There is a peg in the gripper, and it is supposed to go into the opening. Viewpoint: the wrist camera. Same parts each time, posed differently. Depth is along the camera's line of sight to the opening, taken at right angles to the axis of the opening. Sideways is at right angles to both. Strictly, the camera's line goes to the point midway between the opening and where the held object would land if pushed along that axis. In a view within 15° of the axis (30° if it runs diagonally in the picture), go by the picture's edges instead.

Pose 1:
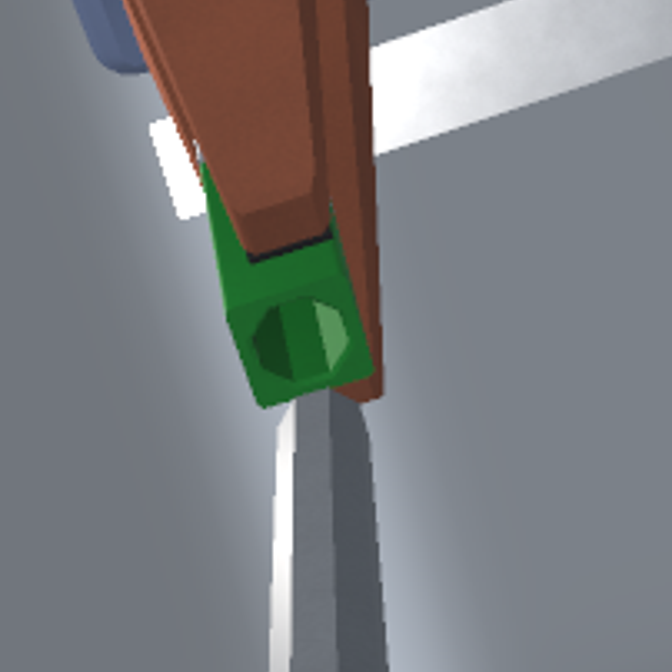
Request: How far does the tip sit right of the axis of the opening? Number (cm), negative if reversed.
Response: 0.04
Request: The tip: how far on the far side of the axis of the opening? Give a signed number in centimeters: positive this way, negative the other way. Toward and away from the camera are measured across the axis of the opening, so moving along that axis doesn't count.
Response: 0.25
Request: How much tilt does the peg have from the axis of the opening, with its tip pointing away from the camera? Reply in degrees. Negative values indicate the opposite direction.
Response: 18
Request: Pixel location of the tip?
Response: (323, 431)

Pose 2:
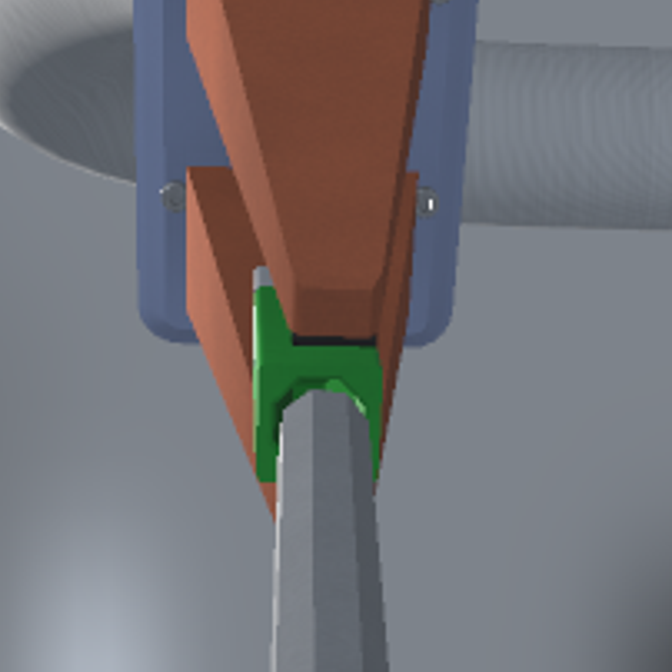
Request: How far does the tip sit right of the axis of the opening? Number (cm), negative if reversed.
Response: 0.04
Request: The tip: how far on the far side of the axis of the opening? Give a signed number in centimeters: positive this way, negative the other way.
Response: -0.24
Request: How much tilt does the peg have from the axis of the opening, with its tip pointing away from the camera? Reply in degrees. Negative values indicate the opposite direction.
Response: 0
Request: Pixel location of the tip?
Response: (323, 431)

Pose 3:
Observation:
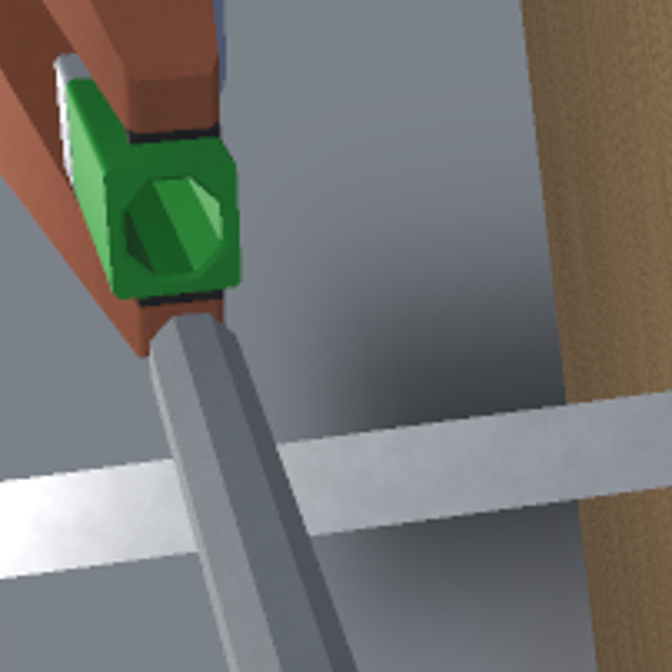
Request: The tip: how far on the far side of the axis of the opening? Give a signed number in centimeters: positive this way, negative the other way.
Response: 1.00
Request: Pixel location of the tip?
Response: (193, 355)

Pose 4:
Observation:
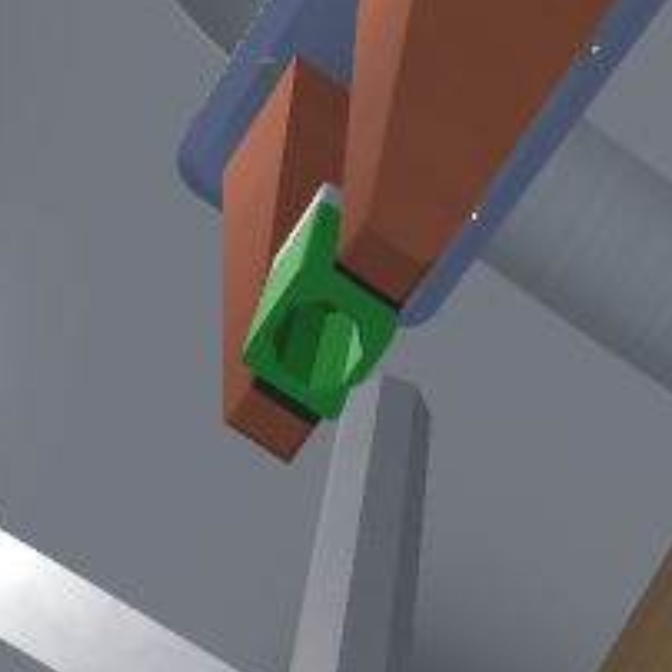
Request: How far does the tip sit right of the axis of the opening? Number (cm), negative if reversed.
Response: 0.90
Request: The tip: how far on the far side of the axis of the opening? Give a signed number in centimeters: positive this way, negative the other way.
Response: -0.31
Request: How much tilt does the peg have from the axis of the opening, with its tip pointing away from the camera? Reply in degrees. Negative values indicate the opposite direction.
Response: 0
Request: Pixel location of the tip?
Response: (385, 417)

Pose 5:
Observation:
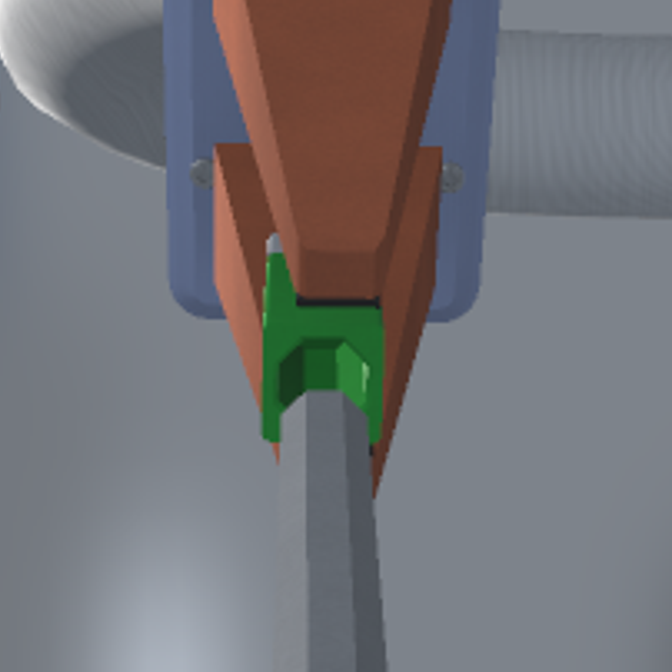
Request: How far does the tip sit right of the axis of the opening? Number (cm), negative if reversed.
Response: 0.00
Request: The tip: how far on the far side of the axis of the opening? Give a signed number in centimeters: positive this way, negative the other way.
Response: 0.00
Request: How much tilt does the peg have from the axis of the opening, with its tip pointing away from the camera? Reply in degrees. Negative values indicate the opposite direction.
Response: 0
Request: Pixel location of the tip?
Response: (323, 431)

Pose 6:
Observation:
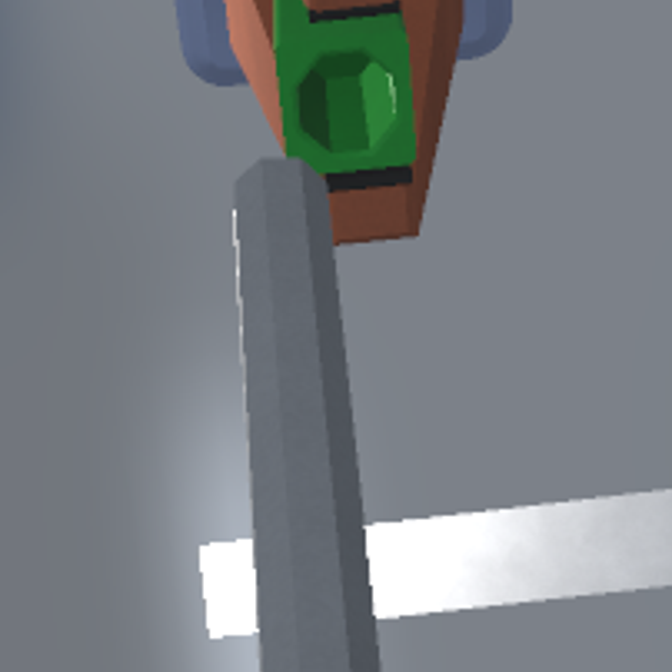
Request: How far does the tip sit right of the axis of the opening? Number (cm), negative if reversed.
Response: -0.73
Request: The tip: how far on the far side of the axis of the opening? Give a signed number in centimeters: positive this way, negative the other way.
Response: 0.41
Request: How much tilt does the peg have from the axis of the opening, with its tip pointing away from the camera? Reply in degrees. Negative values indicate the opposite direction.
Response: -15
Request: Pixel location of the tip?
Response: (279, 197)

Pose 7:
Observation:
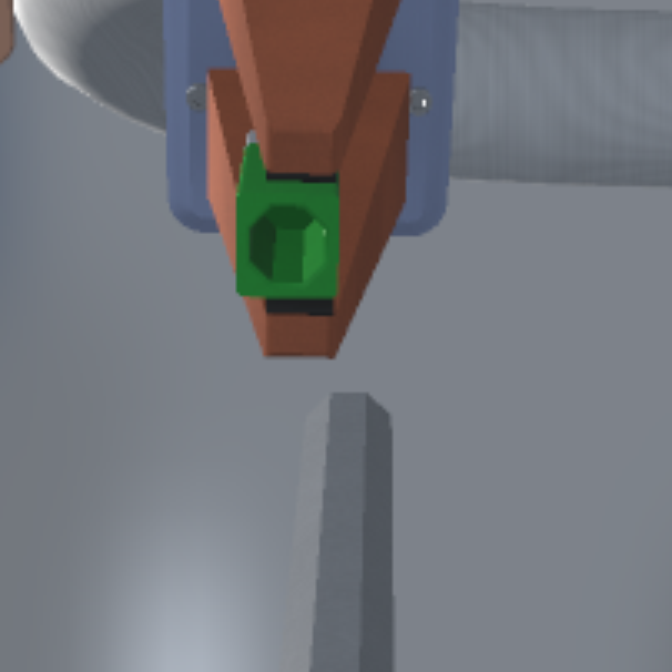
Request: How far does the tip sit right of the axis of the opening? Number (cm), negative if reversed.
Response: 0.77
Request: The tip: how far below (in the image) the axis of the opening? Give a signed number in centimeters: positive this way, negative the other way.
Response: 0.39
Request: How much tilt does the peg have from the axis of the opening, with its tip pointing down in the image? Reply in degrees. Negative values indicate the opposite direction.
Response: 0
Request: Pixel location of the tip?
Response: (348, 432)

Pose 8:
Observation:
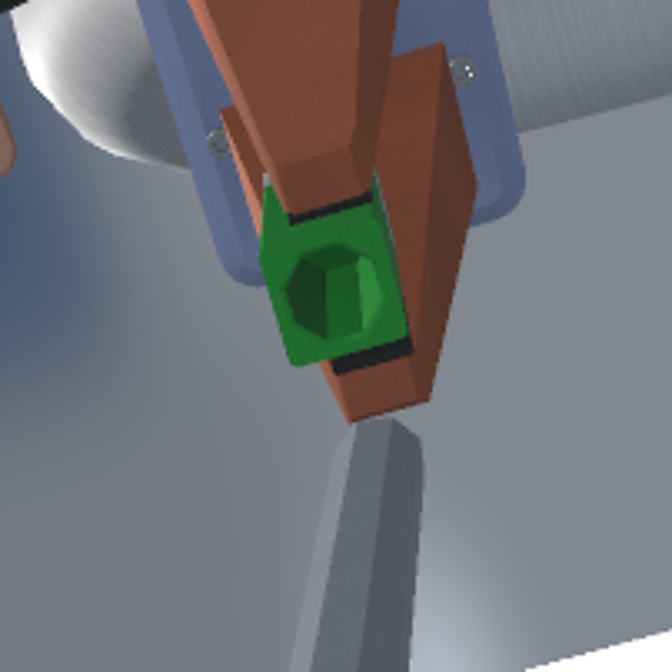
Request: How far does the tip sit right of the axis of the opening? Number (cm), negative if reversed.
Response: 0.38
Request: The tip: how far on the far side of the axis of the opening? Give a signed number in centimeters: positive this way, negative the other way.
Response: 1.39
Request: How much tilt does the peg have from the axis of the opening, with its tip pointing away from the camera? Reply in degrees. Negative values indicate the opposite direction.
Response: 3
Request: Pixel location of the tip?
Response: (380, 459)
